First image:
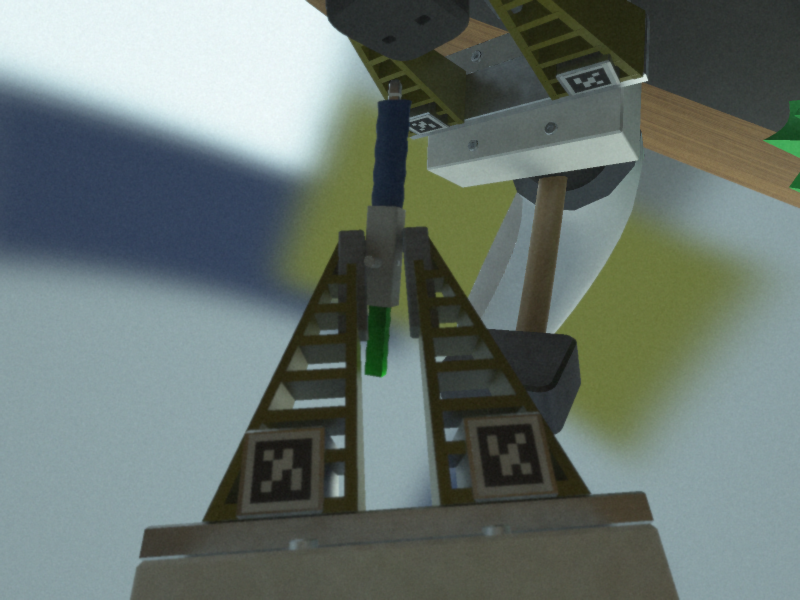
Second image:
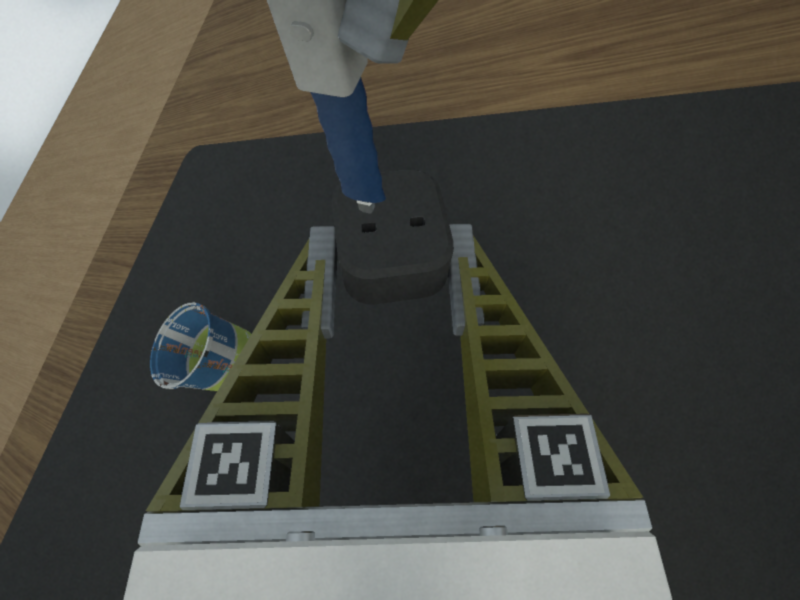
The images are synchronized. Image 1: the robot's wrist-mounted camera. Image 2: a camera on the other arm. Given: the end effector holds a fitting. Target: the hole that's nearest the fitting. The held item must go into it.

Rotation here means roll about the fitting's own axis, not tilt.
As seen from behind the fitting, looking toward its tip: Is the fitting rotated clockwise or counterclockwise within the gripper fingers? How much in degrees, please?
counterclockwise, 20.4 degrees
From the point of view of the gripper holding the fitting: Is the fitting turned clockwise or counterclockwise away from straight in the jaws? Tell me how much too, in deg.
counterclockwise, 20.4 degrees
